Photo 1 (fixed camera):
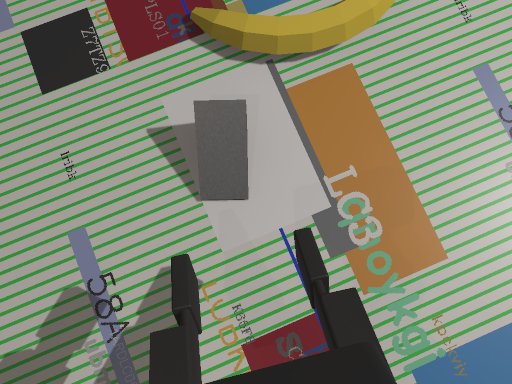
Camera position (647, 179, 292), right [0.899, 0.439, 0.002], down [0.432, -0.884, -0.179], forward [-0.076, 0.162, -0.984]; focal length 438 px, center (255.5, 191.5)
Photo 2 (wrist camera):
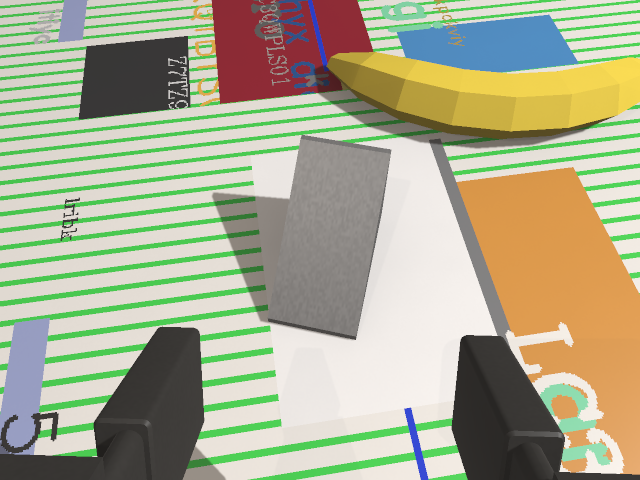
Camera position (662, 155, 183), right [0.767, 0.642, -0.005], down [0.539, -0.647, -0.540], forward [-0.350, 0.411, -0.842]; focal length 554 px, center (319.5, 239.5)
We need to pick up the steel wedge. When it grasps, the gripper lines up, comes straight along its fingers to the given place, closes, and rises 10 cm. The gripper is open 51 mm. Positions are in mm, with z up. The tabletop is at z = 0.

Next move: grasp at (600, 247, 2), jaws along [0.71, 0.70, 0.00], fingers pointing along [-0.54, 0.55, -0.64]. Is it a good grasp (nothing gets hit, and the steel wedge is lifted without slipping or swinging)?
No
